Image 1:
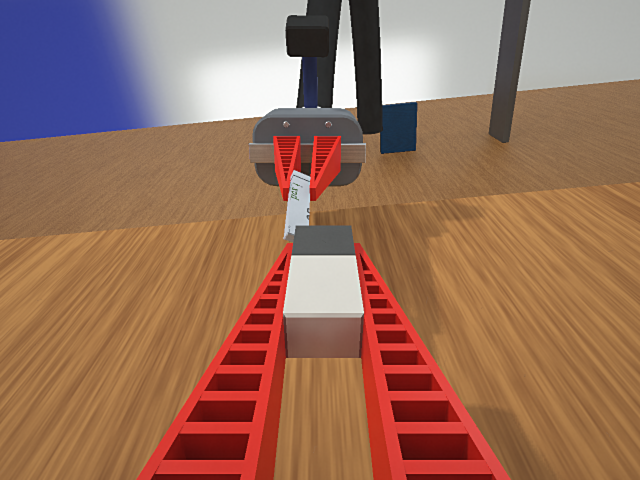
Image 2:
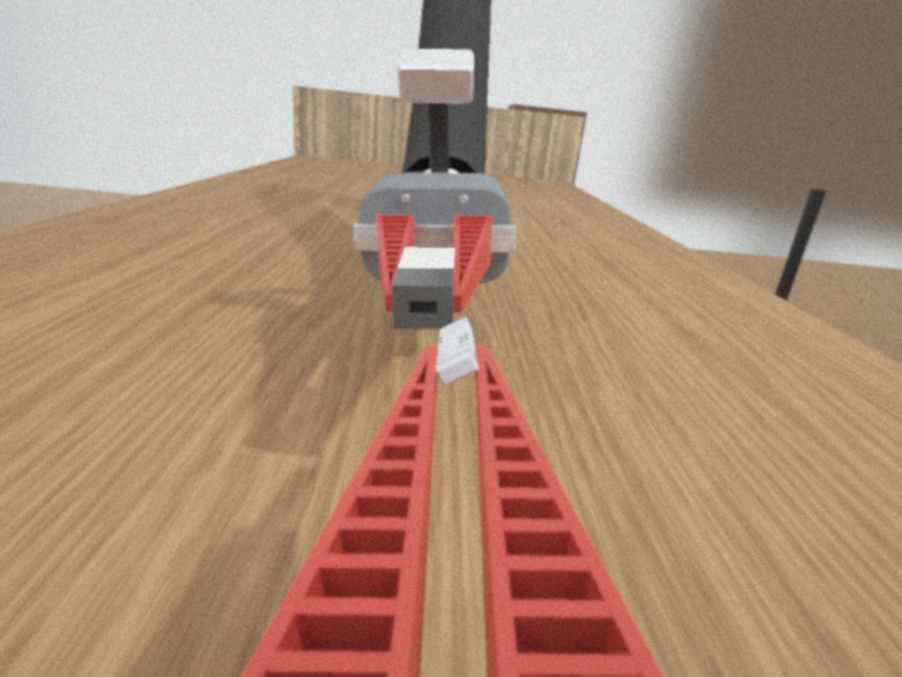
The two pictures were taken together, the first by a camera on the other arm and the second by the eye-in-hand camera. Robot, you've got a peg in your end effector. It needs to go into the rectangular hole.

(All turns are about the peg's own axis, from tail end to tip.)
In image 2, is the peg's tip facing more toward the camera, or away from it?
away
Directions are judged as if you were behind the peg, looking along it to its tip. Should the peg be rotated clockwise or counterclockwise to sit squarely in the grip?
clockwise
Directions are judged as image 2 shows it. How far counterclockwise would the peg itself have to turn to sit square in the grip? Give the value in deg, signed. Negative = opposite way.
-26
